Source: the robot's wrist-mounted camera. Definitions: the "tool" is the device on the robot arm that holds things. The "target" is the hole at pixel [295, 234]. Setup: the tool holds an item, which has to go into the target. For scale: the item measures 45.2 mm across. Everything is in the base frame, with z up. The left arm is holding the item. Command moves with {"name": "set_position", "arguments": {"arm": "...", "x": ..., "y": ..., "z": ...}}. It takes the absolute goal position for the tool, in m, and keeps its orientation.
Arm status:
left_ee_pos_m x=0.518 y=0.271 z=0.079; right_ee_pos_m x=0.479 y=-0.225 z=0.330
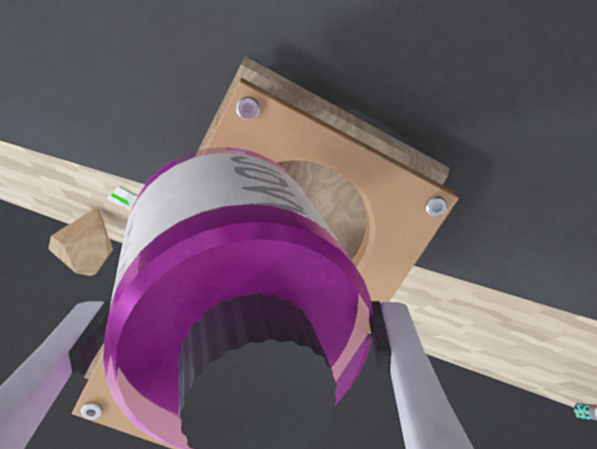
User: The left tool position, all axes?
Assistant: x=0.518 y=0.271 z=0.079
